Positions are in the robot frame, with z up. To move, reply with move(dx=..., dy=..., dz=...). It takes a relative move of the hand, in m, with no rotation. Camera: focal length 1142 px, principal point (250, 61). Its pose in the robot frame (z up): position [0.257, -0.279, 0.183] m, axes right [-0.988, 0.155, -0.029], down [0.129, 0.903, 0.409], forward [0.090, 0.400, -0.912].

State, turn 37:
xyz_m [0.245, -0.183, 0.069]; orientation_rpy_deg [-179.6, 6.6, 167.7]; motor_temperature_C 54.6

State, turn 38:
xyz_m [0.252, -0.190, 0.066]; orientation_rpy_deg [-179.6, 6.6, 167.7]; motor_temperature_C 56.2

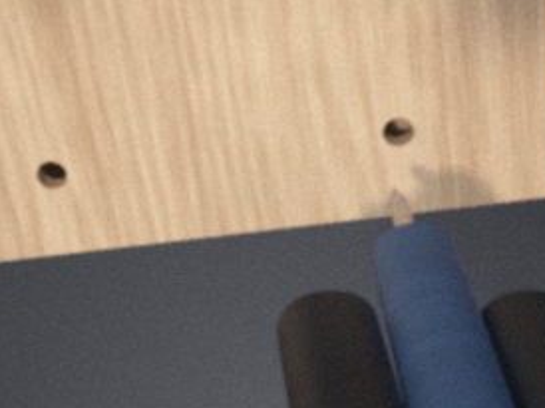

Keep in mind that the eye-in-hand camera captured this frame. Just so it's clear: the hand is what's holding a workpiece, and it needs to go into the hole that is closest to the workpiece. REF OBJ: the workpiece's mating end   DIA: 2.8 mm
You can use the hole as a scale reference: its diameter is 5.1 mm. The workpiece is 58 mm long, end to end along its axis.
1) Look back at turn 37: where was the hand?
[0.245, -0.183, 0.069]
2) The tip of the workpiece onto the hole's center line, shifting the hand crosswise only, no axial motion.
move(dx=-0.002, dy=0.000, dz=0.000)
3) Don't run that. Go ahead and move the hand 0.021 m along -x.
move(dx=-0.021, dy=0.000, dz=0.000)
